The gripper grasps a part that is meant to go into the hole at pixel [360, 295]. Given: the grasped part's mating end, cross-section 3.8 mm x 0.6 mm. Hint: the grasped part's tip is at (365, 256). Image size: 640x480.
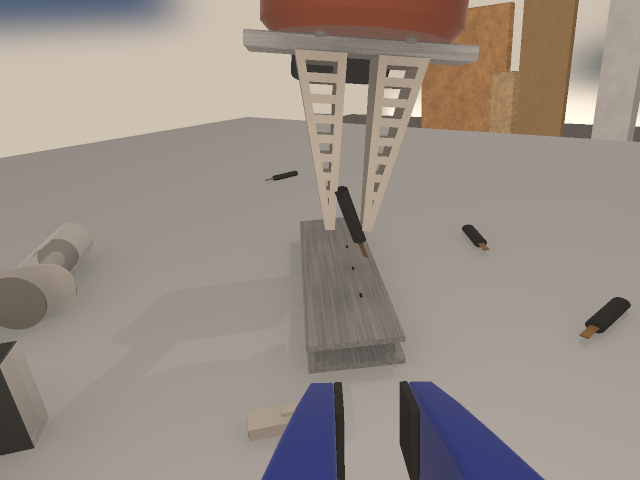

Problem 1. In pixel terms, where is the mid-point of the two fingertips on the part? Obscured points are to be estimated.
(347, 228)
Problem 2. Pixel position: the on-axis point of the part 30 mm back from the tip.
(345, 203)
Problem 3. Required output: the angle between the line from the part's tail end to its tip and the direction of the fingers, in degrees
28°
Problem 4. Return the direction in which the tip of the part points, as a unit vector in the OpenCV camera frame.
[0.33, 0.78, 0.53]
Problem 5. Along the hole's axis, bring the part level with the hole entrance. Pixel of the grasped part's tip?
(367, 282)
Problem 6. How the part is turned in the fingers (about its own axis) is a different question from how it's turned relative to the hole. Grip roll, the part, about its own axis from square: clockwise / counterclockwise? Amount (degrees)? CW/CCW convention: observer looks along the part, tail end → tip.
Hard to tell from this view: probably between 18° clockwise and 40° counterclockwise. A closer look or another angle would help.
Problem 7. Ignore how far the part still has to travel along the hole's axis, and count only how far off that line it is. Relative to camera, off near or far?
Far
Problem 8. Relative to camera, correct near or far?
Near
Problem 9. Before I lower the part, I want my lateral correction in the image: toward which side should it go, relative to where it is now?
The left.
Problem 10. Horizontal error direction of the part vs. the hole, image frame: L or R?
R
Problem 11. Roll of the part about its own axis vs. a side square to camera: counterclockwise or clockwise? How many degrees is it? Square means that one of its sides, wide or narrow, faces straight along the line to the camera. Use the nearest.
Unclear from this view: somewhere between 4° counterclockwise and 62° counterclockwise. A closer look or another angle would help.
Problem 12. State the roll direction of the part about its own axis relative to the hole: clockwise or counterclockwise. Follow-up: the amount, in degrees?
Can't tell exactly from this view: probably between 11° clockwise and 47° counterclockwise. A closer look or another angle would help.
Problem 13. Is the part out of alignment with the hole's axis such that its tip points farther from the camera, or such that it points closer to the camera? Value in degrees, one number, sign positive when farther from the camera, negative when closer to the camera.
11
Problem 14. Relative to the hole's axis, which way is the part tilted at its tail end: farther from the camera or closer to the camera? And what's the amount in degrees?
closer, 11°
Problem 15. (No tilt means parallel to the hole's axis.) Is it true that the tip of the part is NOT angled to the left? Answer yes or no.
yes
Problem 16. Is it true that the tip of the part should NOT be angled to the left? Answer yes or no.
no
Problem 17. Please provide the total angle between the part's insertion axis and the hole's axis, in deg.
19°
